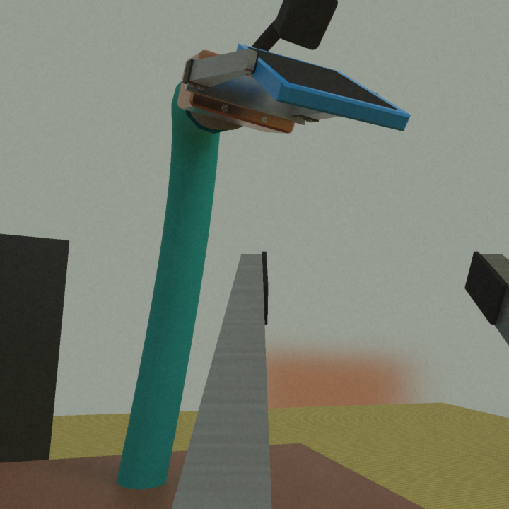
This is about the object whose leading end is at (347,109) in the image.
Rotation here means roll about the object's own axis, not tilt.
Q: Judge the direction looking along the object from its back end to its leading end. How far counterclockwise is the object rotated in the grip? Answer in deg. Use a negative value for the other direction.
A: -3
